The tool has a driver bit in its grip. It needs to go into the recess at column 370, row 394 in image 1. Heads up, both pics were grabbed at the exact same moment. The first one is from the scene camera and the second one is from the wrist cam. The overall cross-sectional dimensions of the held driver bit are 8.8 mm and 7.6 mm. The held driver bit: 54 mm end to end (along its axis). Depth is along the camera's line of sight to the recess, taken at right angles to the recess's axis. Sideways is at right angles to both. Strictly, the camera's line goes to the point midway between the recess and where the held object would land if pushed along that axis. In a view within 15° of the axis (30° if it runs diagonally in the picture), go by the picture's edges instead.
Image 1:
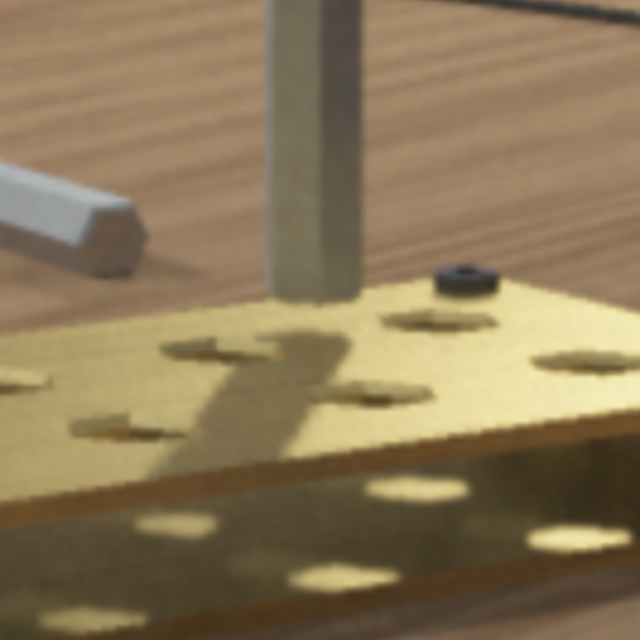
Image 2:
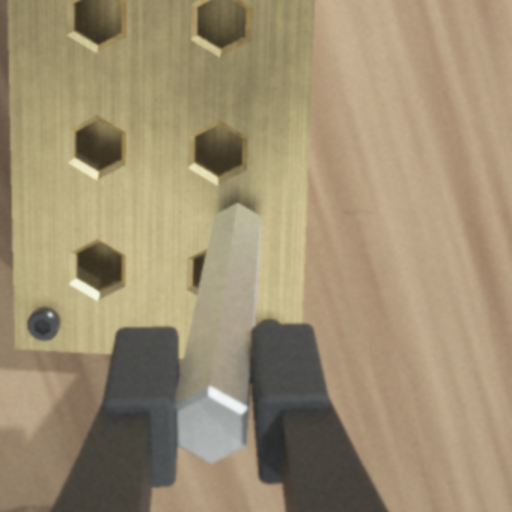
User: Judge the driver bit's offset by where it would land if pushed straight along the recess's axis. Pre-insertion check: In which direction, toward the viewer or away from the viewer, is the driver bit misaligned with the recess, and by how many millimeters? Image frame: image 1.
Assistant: Away from the viewer, 26.7 mm

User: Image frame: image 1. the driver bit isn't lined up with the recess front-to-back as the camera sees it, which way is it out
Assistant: back, away from the camera

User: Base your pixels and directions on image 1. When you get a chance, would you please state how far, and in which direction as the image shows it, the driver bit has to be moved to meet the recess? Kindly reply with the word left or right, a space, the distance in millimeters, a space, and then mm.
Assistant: right 4.6 mm

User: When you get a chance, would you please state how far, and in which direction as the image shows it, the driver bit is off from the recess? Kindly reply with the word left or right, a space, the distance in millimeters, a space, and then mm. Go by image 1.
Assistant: left 4.6 mm

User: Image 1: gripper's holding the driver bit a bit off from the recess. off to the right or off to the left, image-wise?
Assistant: to the left
